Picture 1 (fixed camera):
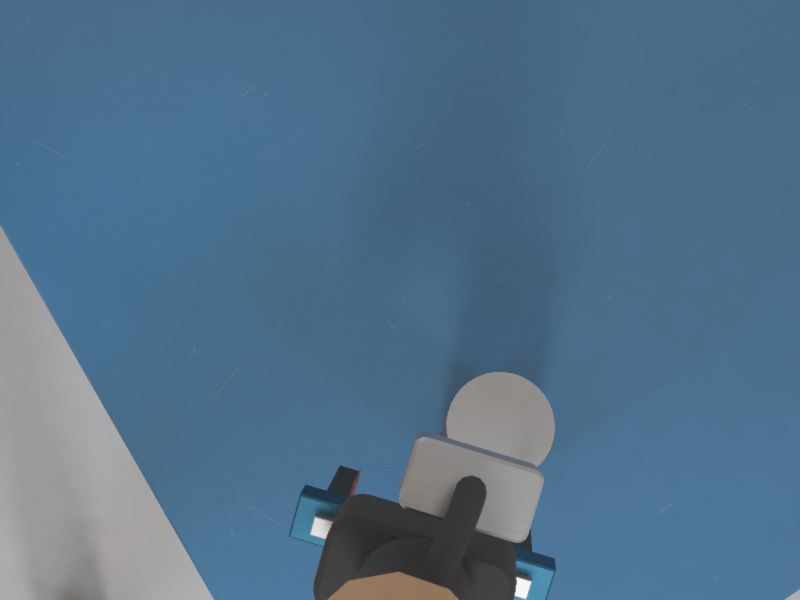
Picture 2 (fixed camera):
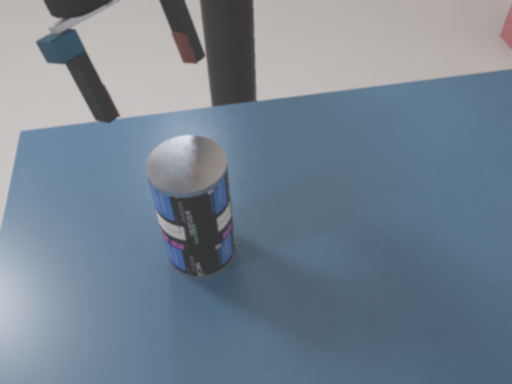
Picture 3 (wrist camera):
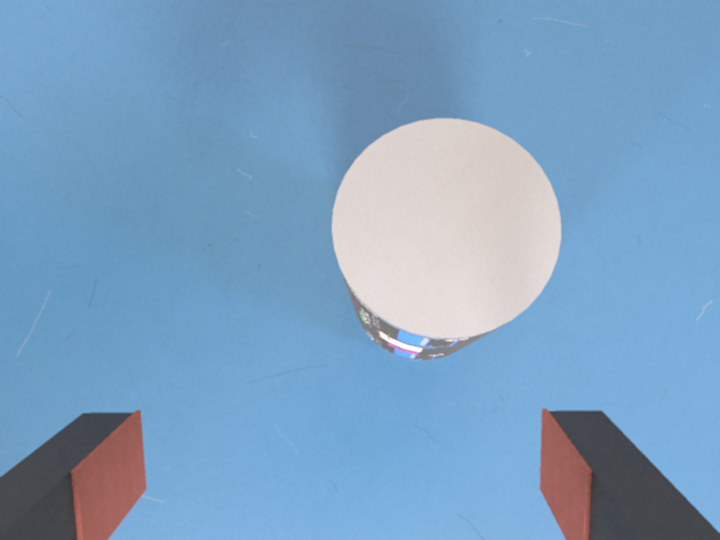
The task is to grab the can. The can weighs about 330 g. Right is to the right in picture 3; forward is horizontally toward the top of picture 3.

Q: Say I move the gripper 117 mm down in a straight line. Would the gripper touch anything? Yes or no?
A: No
